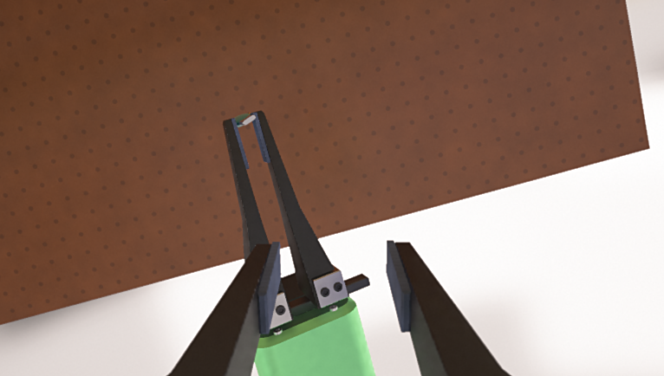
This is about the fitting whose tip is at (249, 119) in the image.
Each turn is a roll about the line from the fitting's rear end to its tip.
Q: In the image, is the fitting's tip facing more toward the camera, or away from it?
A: Toward
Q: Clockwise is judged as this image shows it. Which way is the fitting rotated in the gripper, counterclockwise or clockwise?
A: Counterclockwise
